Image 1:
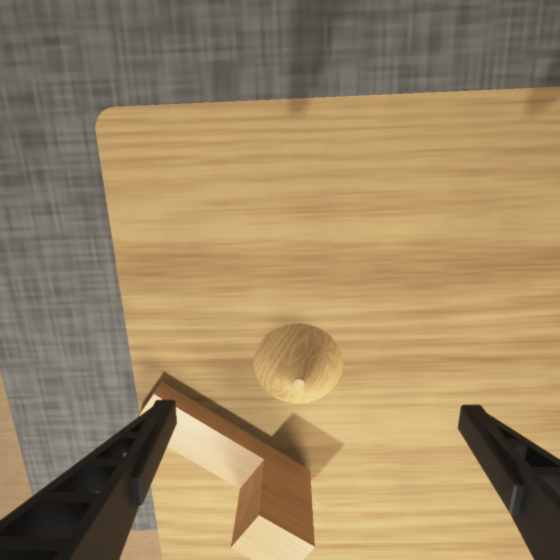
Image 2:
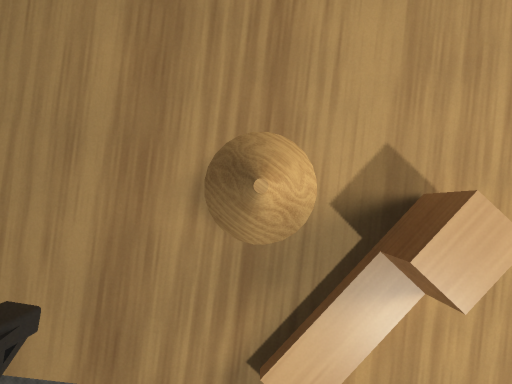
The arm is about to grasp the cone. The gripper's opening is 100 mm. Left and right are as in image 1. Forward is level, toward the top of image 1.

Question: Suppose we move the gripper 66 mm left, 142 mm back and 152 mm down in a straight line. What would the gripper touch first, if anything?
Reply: The stepped block
